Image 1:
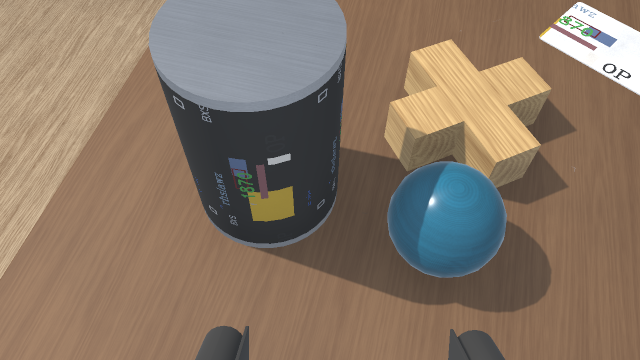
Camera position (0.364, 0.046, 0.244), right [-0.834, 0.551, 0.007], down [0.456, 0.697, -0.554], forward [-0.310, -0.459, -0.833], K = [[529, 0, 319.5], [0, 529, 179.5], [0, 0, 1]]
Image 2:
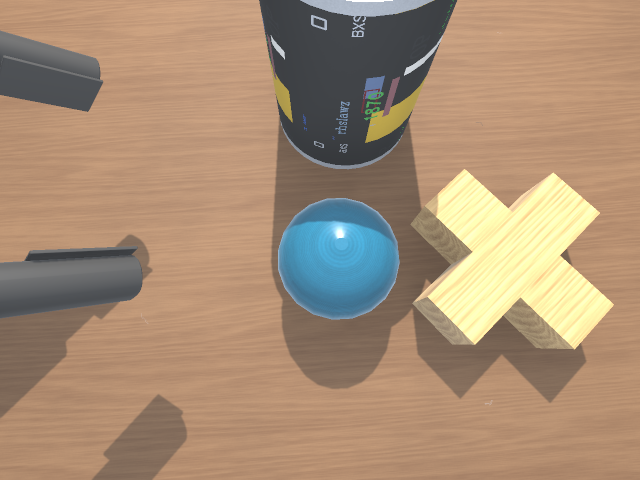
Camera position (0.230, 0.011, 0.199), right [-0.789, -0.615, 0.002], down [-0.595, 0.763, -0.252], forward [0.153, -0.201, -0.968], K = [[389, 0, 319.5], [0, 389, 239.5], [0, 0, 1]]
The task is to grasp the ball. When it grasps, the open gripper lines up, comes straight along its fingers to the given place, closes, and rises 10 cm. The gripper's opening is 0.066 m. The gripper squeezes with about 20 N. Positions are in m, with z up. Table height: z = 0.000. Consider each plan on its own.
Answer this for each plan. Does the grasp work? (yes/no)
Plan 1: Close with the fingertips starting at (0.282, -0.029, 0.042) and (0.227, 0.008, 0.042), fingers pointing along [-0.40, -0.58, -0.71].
no
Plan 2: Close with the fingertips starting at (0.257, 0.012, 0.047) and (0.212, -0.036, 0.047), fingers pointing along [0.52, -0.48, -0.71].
no
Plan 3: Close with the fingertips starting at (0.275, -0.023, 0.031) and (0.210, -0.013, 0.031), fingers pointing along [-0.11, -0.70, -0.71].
yes
